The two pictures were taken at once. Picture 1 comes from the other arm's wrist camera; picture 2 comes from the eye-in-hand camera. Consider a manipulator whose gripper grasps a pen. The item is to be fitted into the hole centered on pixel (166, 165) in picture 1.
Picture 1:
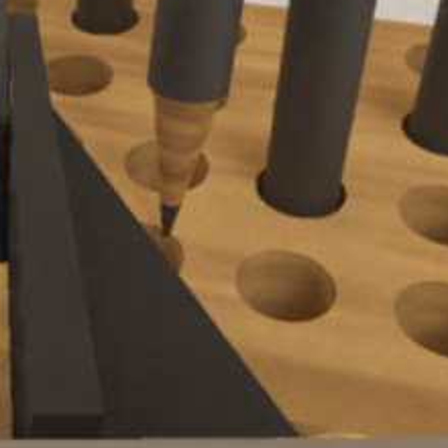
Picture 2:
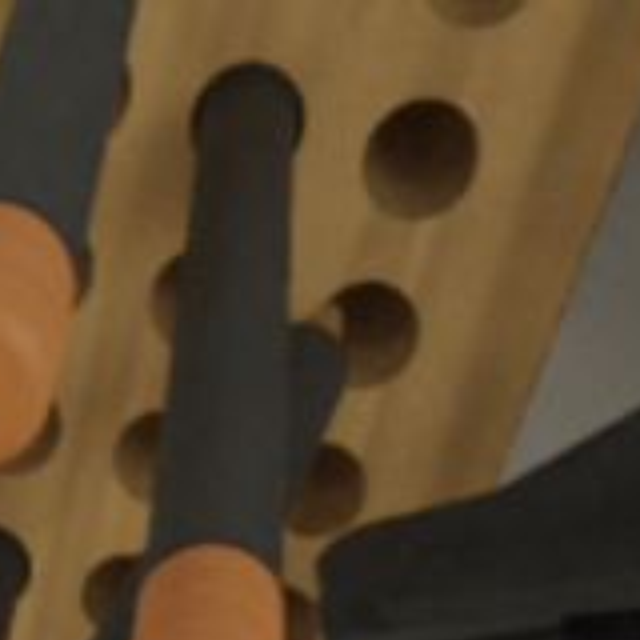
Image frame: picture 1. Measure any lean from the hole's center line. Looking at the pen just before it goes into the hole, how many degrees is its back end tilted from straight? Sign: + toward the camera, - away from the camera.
-10°
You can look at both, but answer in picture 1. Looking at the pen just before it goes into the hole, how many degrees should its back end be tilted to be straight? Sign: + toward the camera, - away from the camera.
+10°
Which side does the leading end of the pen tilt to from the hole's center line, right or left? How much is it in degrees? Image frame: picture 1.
Left, 4°
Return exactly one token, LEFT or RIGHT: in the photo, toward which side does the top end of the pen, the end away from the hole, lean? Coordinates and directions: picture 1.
RIGHT
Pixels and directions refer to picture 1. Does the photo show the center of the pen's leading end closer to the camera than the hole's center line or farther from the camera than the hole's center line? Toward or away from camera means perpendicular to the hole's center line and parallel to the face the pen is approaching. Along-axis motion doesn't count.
Closer
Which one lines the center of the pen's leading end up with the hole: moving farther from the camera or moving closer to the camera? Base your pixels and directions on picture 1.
Farther
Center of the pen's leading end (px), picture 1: x=165, y=235
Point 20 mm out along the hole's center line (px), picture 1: x=174, y=33
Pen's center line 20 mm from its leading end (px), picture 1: x=188, y=82
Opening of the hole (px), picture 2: x=202, y=302
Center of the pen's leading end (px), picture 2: x=335, y=303
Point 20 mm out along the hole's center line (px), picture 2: x=193, y=387
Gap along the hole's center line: 0.2 mm
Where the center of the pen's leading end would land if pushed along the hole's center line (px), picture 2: x=335, y=302
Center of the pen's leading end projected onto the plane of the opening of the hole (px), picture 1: x=165, y=236
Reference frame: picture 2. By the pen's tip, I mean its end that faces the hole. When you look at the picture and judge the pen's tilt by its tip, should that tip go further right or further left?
The tip should go further left.
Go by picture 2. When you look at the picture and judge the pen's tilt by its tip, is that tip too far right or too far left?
The tip is too far right.
